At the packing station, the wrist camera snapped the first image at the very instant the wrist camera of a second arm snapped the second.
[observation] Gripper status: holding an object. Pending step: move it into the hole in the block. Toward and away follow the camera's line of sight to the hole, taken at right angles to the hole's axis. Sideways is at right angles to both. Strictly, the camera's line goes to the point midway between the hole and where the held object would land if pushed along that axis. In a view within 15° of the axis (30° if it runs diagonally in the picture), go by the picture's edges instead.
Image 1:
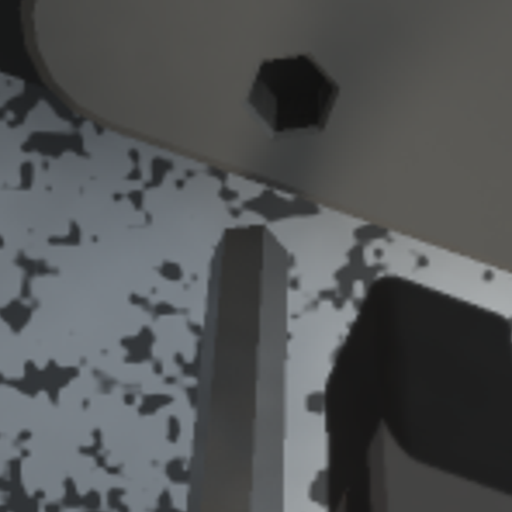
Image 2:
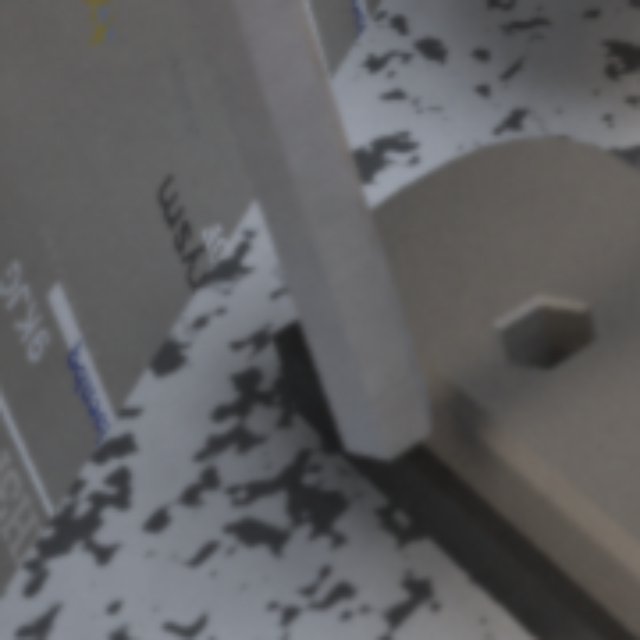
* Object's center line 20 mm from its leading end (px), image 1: (242, 367)
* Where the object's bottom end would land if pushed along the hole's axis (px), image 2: (395, 445)
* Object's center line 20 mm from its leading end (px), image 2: (327, 244)
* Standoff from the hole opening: 2.0 mm
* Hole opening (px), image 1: (289, 95)
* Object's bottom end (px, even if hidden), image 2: (389, 428)
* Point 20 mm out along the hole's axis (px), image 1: (284, 185)

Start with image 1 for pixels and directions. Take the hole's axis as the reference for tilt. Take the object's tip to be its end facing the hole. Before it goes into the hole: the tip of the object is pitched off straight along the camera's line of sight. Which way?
Toward the lens

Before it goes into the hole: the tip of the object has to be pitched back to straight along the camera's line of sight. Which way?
Away from the lens

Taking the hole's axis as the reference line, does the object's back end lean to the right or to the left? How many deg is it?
1° right

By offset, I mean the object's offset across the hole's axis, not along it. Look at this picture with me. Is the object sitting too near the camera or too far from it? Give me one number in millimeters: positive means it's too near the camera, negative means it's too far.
-15.3 mm

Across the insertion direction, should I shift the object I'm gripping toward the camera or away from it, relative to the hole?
I should shift it toward the camera.
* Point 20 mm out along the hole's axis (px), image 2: (499, 147)
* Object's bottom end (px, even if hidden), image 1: (249, 254)
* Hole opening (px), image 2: (543, 332)
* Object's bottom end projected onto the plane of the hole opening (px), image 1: (250, 245)

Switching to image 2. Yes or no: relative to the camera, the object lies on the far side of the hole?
No

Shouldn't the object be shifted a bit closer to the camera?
No
